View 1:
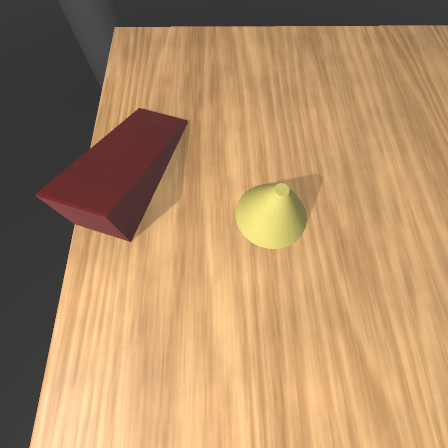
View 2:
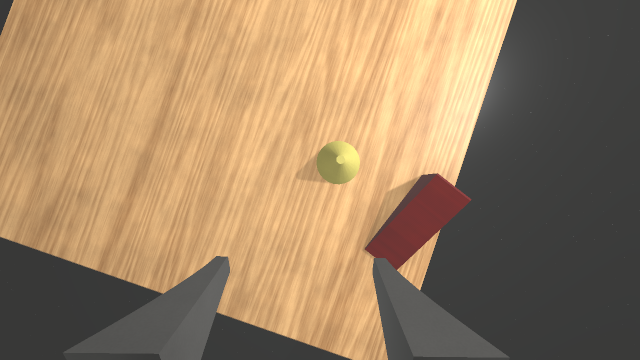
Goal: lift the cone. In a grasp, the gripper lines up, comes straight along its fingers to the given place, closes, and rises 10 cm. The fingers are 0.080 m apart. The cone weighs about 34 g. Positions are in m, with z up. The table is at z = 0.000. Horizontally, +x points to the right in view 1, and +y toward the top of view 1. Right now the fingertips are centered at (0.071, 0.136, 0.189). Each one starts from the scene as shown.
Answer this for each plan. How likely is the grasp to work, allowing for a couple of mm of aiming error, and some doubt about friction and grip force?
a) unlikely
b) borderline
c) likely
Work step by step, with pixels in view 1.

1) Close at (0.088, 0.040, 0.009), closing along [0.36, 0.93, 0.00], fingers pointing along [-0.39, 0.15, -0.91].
Open fingertips: (291, 281) and (319, 185)
Their height above the table: 0.009 m
Way in: clear.
Between the pads: nothing. They close 0.001 m short of it.
Answer: a

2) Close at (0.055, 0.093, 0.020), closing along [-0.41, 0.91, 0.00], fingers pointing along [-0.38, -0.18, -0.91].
Open fingertips: (236, 122) and (284, 202)
Their height above the table: 0.020 m
Way in: a finger hits the cone at (291, 191).
Answer: a
